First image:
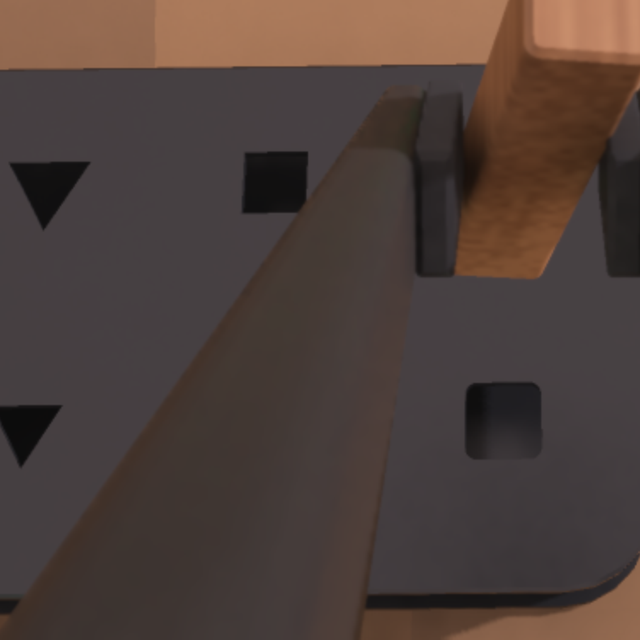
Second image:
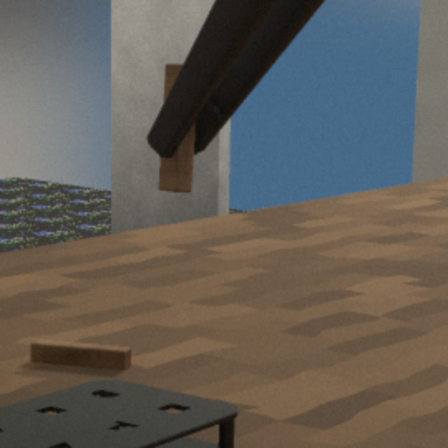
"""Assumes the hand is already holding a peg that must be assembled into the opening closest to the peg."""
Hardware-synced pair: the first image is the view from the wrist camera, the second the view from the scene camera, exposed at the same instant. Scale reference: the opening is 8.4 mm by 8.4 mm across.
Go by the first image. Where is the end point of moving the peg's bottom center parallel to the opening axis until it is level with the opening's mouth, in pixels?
(504, 413)
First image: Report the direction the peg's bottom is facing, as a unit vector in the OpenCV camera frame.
[-0.17, 0.47, 0.87]
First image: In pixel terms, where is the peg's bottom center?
(492, 231)
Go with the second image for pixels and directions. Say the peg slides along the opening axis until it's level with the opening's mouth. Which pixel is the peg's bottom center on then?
(172, 407)
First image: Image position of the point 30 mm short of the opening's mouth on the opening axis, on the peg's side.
(499, 357)
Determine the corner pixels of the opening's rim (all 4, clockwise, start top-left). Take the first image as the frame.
(465, 382), (541, 381), (542, 458), (464, 459)
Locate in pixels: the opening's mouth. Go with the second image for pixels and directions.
(174, 408)
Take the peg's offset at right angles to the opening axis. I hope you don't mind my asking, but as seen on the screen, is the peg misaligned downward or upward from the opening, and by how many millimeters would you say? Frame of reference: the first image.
Upward, 0.7 mm
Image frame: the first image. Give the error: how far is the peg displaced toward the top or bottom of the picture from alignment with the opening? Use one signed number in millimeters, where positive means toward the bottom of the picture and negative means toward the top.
-0.7 mm
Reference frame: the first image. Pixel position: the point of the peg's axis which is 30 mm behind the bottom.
(563, 61)
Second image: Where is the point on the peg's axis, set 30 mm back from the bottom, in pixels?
(180, 93)
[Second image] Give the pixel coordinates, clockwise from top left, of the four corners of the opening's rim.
(155, 408), (171, 403), (192, 407), (176, 413)
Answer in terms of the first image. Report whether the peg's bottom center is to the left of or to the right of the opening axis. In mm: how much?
Right, 0.1 mm
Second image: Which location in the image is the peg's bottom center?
(174, 191)
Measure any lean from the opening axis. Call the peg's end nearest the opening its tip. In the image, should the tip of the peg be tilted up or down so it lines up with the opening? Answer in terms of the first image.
up
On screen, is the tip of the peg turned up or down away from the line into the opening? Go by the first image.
down
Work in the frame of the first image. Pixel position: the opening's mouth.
(503, 420)
